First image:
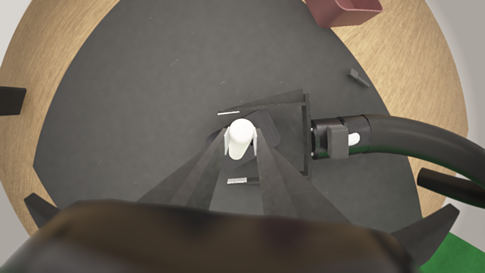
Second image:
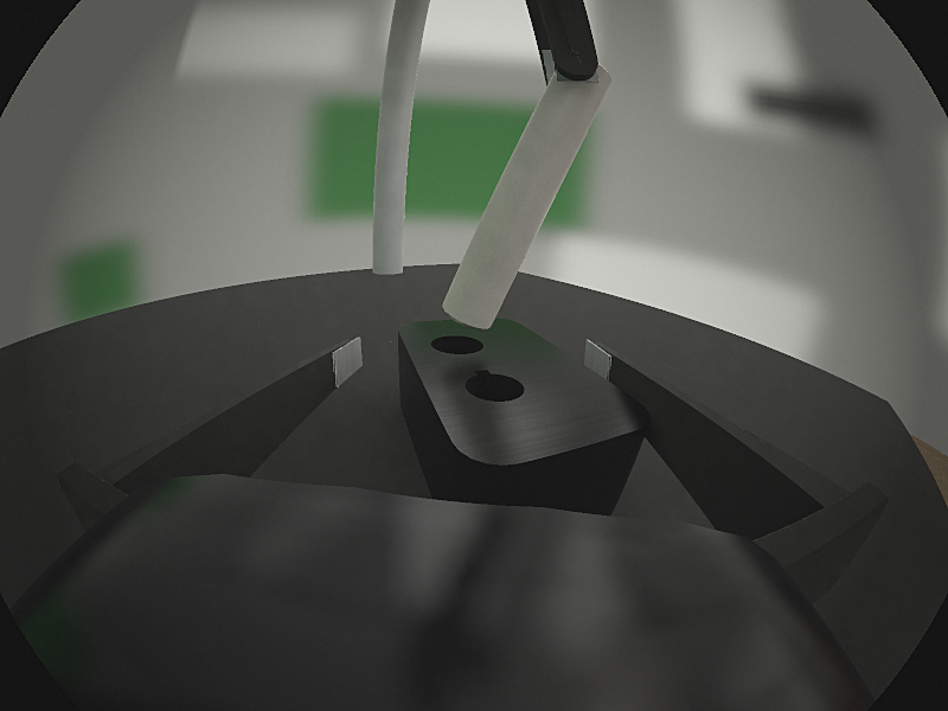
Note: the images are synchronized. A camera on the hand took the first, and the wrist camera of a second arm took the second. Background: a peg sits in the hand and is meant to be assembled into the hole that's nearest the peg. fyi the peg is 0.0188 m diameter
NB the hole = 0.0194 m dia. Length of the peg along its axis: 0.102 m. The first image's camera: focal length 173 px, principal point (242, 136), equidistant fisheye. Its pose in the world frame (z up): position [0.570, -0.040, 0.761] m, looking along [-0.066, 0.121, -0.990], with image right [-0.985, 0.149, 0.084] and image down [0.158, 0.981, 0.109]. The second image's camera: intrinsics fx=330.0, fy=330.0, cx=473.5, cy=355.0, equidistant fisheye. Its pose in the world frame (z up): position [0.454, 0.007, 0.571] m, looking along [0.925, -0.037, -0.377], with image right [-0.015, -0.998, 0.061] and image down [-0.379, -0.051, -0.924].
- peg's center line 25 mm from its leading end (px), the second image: (495, 254)
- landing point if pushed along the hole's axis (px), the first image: (235, 151)
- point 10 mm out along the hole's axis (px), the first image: (236, 154)
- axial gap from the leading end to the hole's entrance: 1.02 cm
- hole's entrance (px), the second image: (457, 344)
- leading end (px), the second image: (465, 318)
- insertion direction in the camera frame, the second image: [-0.06, 0.92, 0.38]

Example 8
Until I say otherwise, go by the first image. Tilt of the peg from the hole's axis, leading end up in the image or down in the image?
down

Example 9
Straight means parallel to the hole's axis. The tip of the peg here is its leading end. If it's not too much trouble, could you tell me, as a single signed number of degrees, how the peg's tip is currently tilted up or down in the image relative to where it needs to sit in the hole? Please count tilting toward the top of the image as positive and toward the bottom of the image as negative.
-21°

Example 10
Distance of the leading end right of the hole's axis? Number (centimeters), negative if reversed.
0.03
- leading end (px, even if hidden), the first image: (236, 152)
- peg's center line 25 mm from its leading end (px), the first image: (237, 149)
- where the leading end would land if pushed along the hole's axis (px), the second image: (463, 345)
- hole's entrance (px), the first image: (235, 152)

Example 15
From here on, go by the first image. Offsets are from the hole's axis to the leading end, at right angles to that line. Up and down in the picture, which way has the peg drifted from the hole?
Up

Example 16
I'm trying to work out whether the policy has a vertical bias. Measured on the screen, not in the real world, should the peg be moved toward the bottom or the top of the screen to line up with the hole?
Bottom
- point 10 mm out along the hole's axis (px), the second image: (458, 318)

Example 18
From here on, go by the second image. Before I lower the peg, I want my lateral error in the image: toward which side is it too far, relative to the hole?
The right.

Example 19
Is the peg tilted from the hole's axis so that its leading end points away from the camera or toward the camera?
away

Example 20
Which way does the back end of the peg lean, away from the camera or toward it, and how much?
Toward the camera, 3 degrees.
